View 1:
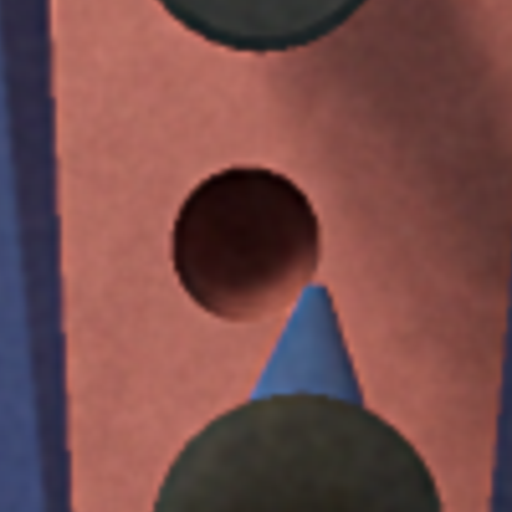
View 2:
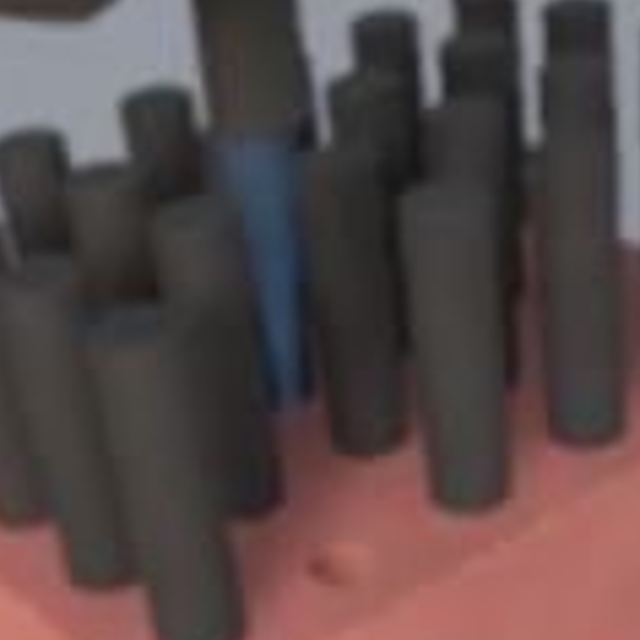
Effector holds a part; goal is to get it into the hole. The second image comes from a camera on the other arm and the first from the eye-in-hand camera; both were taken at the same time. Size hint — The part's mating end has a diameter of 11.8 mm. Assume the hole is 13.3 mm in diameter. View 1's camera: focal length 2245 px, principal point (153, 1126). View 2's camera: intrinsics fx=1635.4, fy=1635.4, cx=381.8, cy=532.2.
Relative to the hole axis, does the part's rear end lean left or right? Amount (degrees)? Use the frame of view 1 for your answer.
2° left

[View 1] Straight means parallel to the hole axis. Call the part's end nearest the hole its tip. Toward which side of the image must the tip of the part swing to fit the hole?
Left

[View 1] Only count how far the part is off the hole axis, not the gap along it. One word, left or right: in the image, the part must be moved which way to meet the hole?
left

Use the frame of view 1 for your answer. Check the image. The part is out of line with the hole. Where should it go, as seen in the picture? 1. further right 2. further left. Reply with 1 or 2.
2

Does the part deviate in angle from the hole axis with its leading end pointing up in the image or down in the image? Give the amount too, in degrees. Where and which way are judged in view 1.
1° up

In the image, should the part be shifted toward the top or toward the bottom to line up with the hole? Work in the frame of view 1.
Toward the bottom

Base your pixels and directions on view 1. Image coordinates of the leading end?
(315, 298)

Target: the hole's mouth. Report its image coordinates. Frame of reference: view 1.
(246, 245)

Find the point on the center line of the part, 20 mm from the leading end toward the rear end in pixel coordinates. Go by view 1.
(309, 372)

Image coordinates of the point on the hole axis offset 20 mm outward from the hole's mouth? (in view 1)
(244, 298)

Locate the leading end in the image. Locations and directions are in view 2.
(292, 413)

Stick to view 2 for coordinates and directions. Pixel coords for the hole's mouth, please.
(344, 565)

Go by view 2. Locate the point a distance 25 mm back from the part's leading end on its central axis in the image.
(277, 285)

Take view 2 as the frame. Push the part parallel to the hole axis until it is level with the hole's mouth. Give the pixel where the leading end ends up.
(315, 560)

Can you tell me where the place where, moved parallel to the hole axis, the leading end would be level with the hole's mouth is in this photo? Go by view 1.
(308, 215)

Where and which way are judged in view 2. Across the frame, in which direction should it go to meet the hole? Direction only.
right

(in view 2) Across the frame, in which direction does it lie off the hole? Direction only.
left

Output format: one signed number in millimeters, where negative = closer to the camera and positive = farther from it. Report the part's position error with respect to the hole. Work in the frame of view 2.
3.1

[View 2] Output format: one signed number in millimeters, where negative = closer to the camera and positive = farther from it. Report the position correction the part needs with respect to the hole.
-3.1

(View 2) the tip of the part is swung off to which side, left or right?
left
